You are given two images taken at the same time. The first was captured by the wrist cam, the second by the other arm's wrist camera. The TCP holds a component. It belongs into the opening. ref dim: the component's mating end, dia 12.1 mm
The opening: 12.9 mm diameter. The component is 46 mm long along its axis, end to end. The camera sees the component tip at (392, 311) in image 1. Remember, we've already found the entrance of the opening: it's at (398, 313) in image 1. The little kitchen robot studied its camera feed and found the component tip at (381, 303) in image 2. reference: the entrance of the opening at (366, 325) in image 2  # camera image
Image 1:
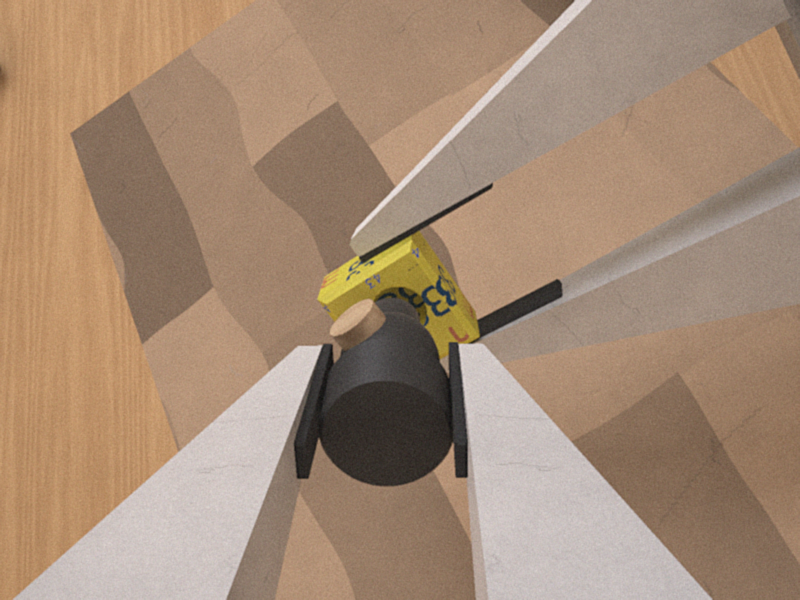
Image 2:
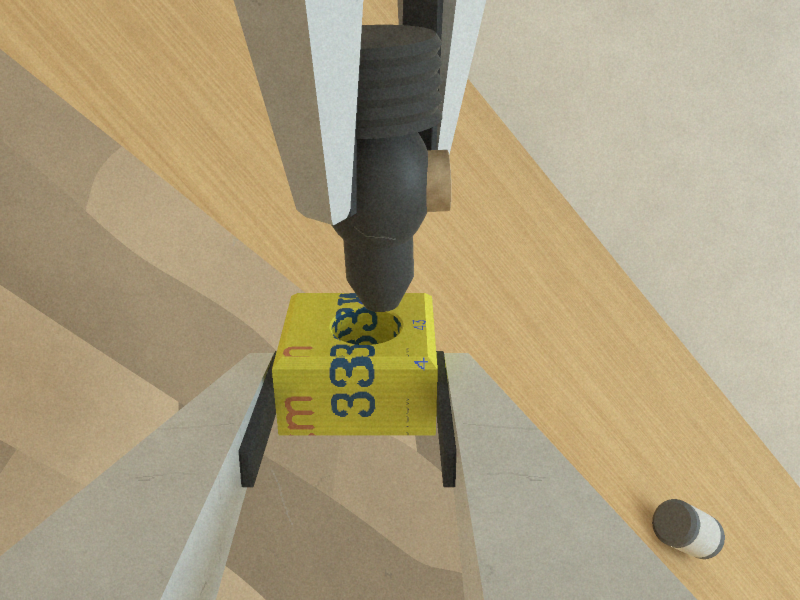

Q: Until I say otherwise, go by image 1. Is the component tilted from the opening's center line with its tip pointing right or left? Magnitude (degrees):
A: 1 degree left
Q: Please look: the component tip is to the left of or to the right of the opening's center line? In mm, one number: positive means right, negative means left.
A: -1
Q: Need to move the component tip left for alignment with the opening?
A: No
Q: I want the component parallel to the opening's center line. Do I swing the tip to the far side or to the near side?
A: Far side
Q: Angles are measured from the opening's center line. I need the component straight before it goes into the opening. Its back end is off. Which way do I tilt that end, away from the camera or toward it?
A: Toward the camera.
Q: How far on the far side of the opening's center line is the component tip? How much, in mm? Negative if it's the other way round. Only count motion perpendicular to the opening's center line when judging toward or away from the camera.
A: -3
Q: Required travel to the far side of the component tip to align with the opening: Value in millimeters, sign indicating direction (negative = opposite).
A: 3
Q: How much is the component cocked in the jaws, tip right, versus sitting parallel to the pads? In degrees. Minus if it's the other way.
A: -1
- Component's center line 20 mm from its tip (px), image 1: (390, 356)
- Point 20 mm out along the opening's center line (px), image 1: (395, 353)
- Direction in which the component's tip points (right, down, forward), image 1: [0.01, -0.41, 0.91]
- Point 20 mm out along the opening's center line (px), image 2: (364, 225)
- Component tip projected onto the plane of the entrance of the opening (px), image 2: (381, 326)
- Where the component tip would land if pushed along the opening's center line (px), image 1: (393, 303)
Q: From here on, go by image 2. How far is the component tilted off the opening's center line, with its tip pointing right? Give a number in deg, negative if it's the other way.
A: 2
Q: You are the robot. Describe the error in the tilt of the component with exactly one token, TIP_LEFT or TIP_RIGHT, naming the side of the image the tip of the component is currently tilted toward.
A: TIP_RIGHT
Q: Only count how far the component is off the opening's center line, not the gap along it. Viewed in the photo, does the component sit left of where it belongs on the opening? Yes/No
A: No
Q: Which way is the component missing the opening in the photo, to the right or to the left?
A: It's missing it to the right.
